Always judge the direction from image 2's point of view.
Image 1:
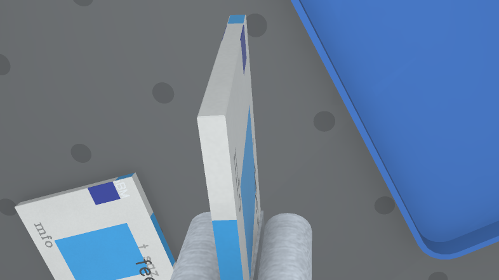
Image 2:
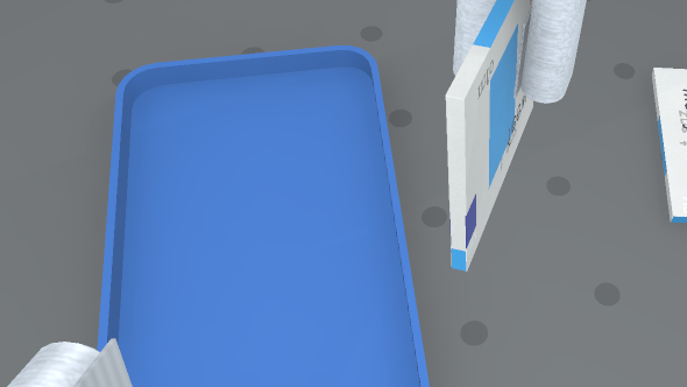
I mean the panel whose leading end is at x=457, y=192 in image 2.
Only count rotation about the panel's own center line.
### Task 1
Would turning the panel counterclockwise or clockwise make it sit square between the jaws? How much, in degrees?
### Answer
Clockwise, 4.4°
